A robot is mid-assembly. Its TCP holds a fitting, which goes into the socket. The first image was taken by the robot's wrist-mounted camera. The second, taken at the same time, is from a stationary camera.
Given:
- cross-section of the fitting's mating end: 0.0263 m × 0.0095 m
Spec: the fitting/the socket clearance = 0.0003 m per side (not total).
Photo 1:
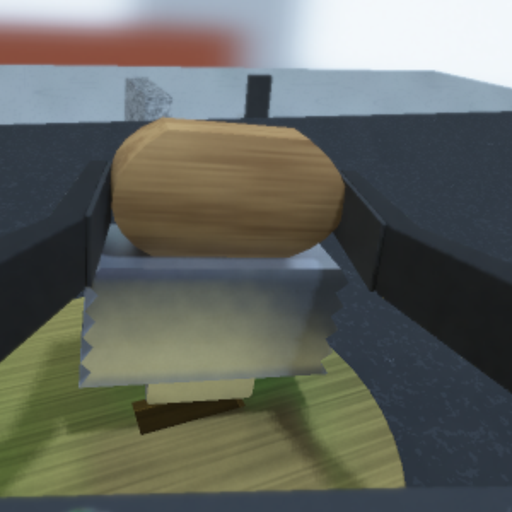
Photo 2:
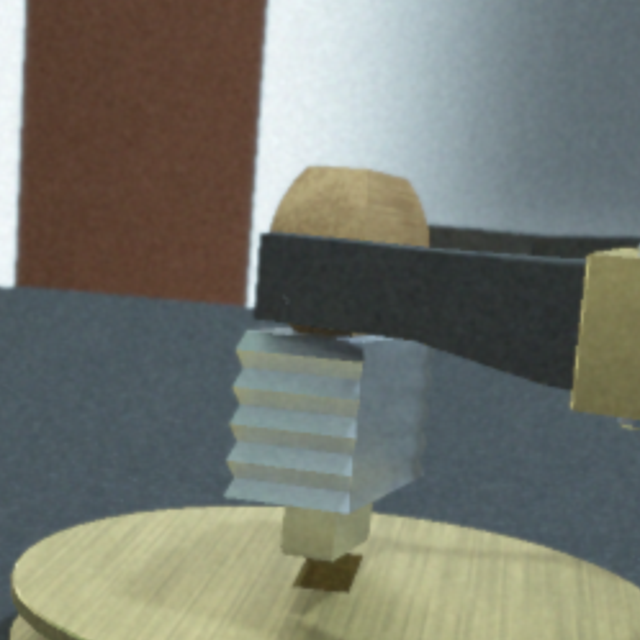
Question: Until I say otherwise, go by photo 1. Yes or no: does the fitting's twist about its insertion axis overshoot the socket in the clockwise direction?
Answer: Yes
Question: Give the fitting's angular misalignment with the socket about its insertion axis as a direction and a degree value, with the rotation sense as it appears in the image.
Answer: clockwise 9 deg
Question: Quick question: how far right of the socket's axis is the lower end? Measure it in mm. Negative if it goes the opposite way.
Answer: +2
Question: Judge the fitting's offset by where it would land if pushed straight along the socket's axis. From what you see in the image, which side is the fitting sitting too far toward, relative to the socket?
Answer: The right
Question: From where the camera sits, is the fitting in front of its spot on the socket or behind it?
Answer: behind
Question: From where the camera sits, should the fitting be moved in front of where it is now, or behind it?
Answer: in front
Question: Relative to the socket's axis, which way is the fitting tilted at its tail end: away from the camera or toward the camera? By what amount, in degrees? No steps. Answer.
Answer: 1° away
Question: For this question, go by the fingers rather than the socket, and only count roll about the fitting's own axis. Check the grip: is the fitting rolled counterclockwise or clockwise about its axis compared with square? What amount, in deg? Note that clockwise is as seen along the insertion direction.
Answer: 9° counterclockwise
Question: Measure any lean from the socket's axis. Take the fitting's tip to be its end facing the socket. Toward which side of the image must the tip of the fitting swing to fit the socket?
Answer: Right
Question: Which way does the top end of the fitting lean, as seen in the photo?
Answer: Right
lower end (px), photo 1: (196, 387)
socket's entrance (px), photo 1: (189, 404)
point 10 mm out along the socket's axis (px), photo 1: (191, 371)
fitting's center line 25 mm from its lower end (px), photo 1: (209, 300)
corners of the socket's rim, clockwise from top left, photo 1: (131, 402), (230, 377), (245, 406), (141, 435)
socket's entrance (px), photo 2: (328, 570)
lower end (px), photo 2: (326, 547)
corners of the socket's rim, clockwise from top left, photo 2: (310, 549), (363, 555), (348, 593), (291, 586)
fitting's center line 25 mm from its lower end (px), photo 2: (338, 411)
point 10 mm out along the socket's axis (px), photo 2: (333, 517)
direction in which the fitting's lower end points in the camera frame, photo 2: [-0.08, 0.99, 0.14]
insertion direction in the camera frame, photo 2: [-0.06, 0.97, 0.21]
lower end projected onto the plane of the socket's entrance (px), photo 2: (324, 566)
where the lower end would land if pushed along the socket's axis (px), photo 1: (195, 398)
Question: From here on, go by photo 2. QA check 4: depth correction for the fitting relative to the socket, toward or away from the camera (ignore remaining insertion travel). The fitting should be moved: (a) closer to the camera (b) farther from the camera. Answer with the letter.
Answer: a
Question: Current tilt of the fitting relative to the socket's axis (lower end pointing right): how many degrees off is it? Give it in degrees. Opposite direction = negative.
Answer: -1
